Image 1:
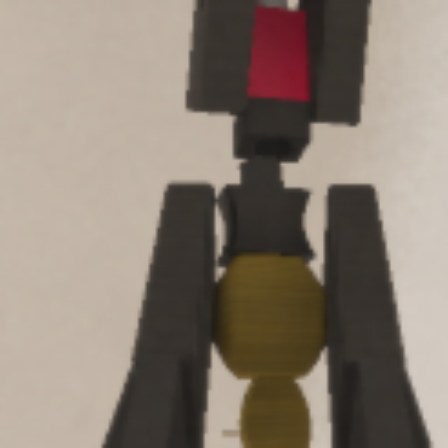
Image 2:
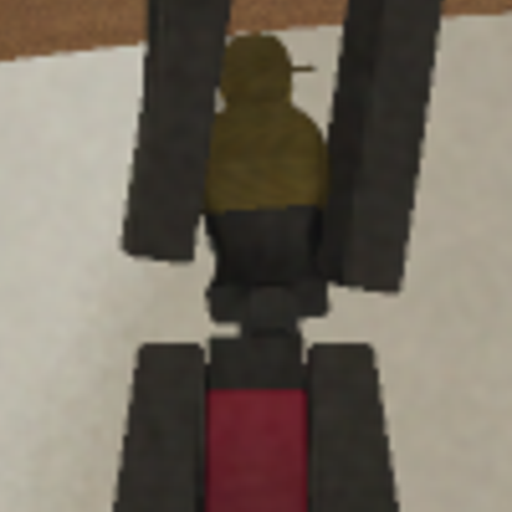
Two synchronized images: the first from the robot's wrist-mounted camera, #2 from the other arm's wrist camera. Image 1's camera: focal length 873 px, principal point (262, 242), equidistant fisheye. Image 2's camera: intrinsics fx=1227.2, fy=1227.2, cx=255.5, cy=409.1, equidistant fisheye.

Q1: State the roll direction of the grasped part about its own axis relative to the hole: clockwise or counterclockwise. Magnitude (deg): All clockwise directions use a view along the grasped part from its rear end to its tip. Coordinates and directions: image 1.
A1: Unclear from this view: probably between 12 deg clockwise and 24 deg counterclockwise. A closer look or another angle would help.

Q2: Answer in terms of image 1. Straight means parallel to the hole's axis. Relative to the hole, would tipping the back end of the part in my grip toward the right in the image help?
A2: No
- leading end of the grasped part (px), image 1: (260, 164)
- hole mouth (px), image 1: (271, 148)
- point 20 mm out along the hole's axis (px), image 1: (273, 269)
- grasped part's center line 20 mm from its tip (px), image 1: (267, 286)
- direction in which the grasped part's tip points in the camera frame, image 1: [-0.05, -0.95, 0.32]
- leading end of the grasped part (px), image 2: (270, 343)
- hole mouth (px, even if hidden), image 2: (256, 358)
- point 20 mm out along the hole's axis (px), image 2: (256, 214)
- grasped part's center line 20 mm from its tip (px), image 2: (262, 202)
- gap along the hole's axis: 2.5 mm
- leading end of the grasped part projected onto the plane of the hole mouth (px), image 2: (270, 362)
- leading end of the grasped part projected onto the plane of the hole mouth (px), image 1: (260, 149)
